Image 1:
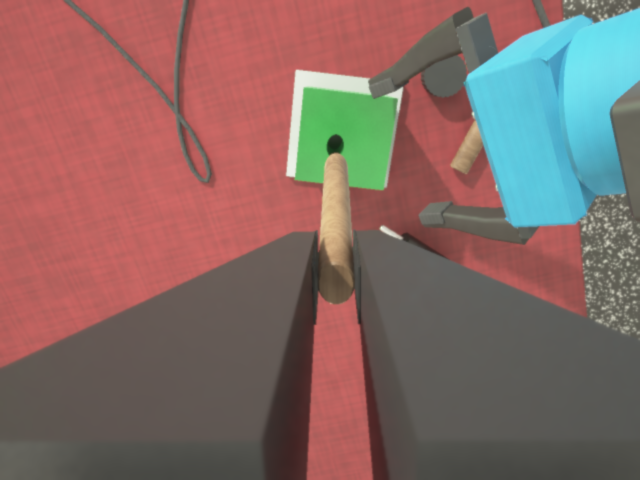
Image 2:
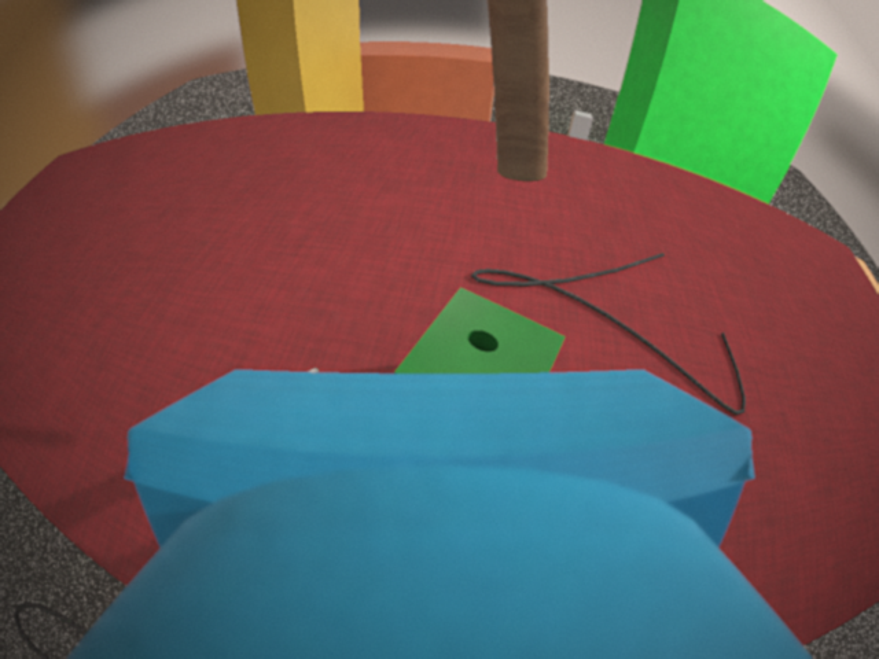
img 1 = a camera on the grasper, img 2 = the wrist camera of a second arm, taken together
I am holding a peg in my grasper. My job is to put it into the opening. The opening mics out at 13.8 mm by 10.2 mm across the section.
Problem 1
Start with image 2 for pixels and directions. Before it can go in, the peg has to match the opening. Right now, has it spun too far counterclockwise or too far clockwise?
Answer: counterclockwise

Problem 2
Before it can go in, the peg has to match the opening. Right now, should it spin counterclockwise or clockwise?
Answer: clockwise

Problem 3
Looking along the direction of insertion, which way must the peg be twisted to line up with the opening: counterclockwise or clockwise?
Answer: clockwise

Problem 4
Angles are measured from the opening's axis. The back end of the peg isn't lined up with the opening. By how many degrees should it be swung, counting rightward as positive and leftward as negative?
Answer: +10°

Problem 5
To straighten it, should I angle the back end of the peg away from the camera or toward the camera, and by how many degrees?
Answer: Toward the camera, 2 degrees
